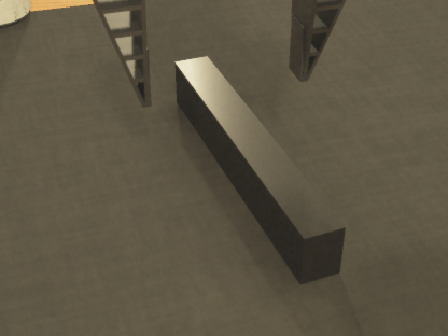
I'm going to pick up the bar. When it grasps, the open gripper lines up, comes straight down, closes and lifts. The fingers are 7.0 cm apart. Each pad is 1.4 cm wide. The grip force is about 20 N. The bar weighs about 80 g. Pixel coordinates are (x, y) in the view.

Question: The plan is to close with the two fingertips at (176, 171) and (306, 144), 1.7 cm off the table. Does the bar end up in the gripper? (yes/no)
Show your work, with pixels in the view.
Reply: Way in: clear.
The fingers overlap it by 1.0 cm from their tips.
Width at the pads: 1.9 cm
Once gripped, the pads press on it head-on.
Weight: about 80 g
Center of mass: (247, 154), 0.6 cm horizontally from the middle of where it's gripped
The pads can hold that.
Answer: yes
